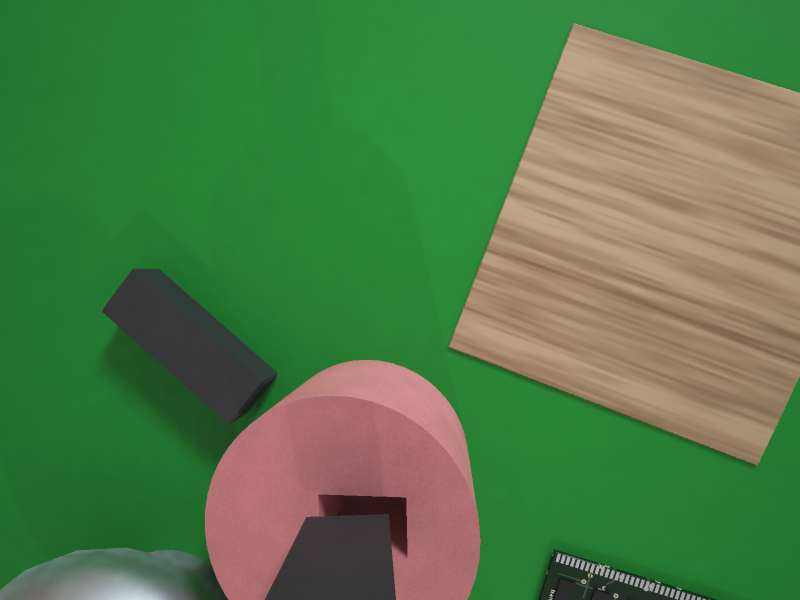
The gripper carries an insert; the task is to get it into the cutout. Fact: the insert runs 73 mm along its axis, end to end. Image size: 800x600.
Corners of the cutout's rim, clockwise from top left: (318, 494), (406, 497), (407, 558), (320, 553)
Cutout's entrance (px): (362, 525)
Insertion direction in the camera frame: [0.11, -0.05, 0.99]
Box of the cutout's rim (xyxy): [318, 494, 407, 558]
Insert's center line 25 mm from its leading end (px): (340, 587)

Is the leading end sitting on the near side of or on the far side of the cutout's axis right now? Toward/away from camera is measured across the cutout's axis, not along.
Far side

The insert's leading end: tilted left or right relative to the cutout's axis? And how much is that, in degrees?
Left, 4°
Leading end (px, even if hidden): (347, 543)
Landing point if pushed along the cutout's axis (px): (352, 528)

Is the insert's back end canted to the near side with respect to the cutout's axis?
Yes

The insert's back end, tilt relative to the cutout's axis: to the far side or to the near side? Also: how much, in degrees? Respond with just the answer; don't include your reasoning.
Near side, 16°
